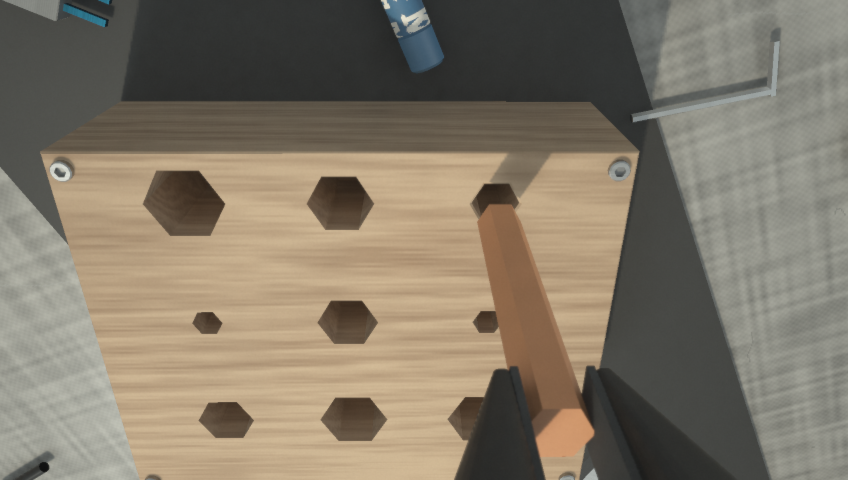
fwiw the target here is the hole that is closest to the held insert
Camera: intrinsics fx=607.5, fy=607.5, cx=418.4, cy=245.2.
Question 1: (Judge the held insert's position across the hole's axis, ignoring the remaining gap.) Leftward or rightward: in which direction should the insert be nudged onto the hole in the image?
Rightward
